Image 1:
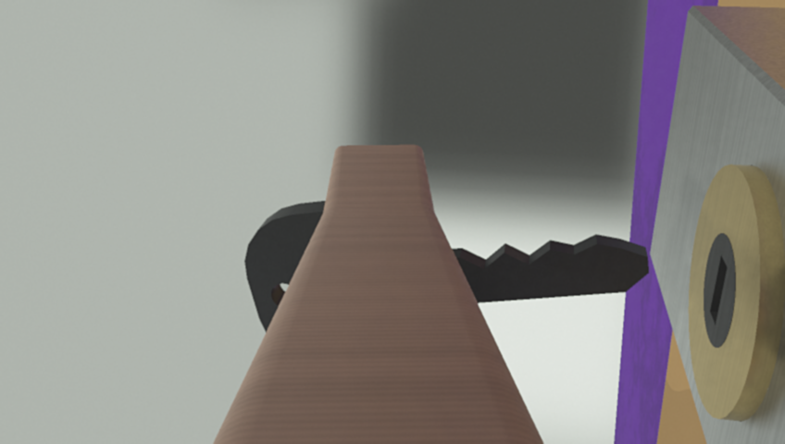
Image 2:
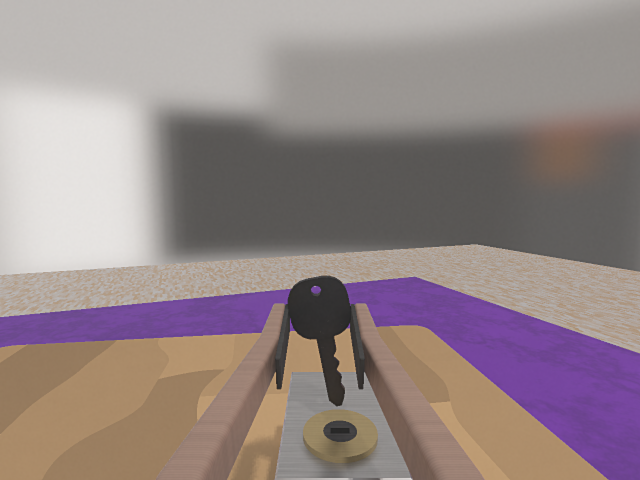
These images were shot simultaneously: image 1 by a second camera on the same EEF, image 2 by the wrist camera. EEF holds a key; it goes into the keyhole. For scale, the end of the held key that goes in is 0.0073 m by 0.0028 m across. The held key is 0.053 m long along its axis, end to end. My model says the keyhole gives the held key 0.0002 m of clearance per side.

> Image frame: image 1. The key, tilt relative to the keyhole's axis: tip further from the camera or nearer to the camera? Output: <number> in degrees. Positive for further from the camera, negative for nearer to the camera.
-7
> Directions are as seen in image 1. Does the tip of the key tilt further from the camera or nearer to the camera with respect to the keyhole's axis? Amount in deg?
7° nearer
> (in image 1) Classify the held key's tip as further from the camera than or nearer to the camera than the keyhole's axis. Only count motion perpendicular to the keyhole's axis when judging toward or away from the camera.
Further
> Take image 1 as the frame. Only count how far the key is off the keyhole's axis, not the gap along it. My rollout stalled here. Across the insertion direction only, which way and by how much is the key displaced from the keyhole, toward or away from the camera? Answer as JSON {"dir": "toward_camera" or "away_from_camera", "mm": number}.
{"dir": "away_from_camera", "mm": 6.0}
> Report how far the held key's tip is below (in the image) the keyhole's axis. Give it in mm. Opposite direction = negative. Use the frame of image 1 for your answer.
-3.0
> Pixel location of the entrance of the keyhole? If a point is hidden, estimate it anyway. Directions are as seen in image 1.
[718, 290]
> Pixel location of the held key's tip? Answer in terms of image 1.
[647, 259]
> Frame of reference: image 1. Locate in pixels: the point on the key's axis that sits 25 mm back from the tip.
[450, 276]
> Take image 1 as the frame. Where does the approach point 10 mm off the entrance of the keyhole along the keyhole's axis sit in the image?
[629, 283]
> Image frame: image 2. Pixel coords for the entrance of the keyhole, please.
[340, 430]
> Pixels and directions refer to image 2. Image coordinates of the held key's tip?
[339, 404]
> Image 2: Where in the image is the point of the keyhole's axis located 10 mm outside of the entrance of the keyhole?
[340, 406]
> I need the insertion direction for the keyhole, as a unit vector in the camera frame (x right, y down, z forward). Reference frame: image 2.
[0.00, 0.99, 0.12]
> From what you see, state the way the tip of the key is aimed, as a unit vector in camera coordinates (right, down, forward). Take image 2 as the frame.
[0.19, 0.98, 0.09]
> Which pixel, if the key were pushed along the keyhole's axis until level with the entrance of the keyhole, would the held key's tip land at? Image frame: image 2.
[338, 420]
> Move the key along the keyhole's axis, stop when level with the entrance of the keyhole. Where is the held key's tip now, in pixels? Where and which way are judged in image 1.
[706, 264]
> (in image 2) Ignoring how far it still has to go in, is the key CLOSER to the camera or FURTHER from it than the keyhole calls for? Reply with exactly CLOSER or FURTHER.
FURTHER
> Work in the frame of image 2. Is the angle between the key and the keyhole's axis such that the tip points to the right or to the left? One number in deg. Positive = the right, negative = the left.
11
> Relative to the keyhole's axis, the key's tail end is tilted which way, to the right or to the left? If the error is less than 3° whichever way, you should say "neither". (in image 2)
Left
